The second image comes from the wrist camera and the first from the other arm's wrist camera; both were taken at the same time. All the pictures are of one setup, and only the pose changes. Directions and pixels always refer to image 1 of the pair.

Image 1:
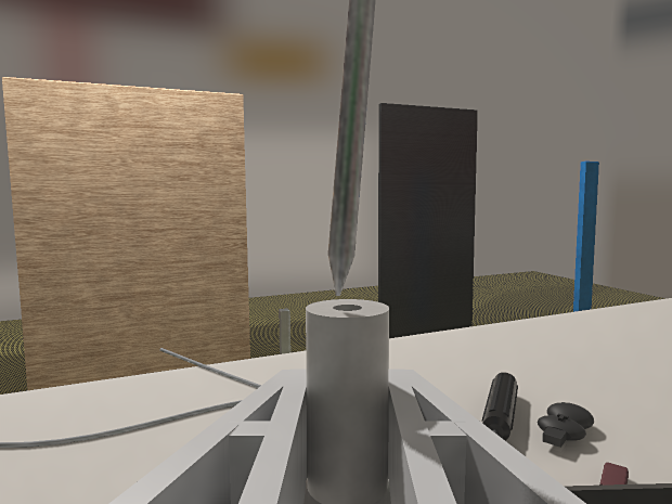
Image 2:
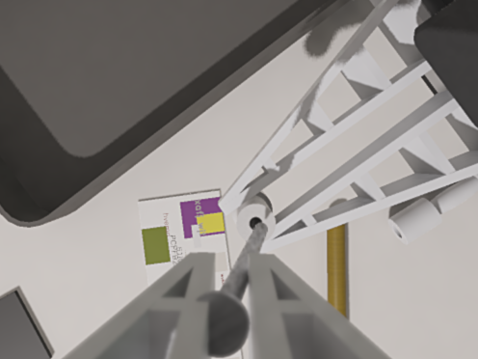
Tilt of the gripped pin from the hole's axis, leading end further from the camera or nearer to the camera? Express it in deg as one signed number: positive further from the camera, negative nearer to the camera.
-7
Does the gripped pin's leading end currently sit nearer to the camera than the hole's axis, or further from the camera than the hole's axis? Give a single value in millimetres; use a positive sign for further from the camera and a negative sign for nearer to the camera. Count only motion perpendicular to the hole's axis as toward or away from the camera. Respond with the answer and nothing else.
-1.3
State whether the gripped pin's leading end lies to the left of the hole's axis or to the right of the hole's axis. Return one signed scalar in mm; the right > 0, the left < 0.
-1.2

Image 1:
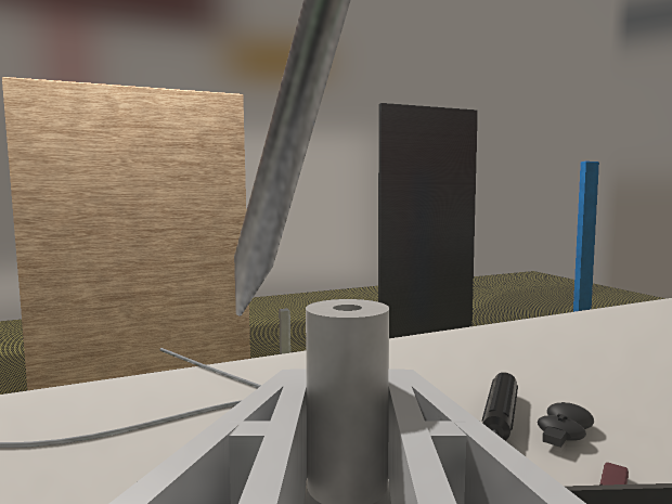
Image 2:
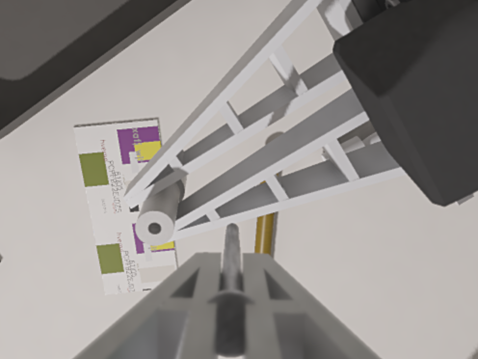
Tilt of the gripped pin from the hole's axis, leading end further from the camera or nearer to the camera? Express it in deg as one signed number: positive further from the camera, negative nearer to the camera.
10
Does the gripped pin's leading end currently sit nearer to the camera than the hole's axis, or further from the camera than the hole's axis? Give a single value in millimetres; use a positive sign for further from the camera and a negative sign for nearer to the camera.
-18.0
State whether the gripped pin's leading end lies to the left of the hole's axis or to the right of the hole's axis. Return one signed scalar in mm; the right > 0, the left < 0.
-11.1
